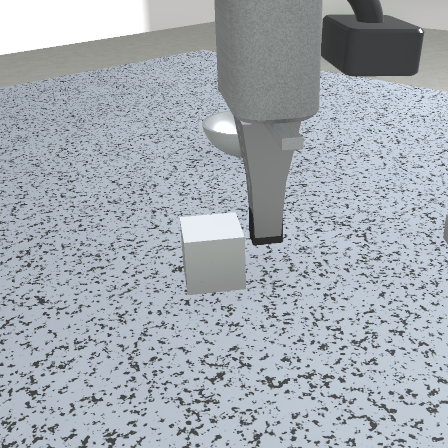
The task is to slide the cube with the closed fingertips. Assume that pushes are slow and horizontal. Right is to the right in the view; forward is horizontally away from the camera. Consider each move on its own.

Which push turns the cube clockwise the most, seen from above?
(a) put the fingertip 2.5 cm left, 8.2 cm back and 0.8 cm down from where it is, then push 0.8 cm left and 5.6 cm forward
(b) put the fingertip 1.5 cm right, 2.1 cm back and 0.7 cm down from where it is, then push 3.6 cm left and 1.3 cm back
(b)
